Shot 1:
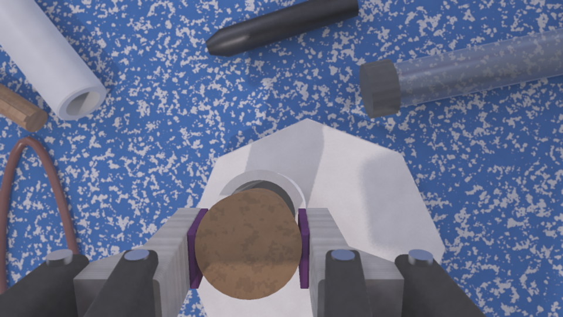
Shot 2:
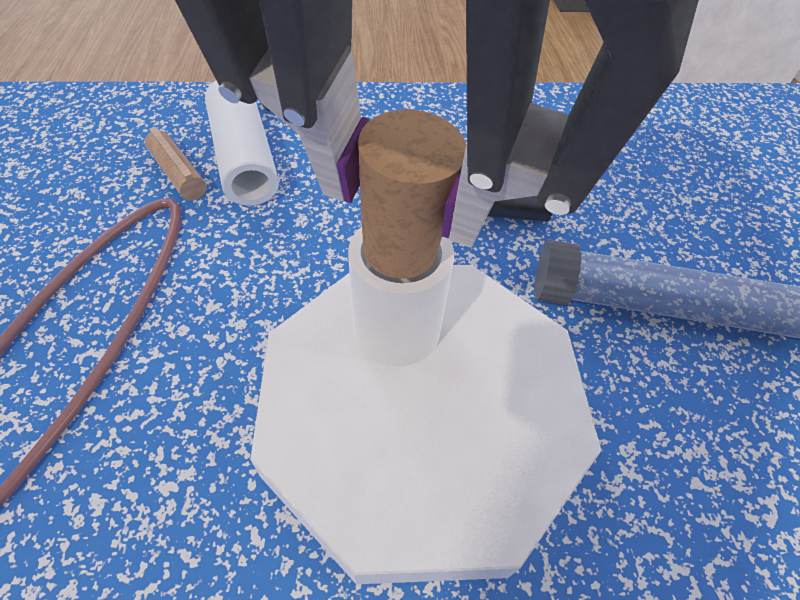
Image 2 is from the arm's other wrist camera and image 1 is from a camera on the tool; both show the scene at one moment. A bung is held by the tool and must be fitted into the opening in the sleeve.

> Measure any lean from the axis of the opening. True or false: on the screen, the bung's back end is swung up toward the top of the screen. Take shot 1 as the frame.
False

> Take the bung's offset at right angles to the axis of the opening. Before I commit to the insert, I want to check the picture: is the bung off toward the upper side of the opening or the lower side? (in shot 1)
It's off toward the lower side in the picture.

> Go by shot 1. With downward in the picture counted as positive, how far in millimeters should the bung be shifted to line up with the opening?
-1 mm

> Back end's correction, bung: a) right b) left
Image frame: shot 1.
b

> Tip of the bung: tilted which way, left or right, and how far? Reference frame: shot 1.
4° to the left
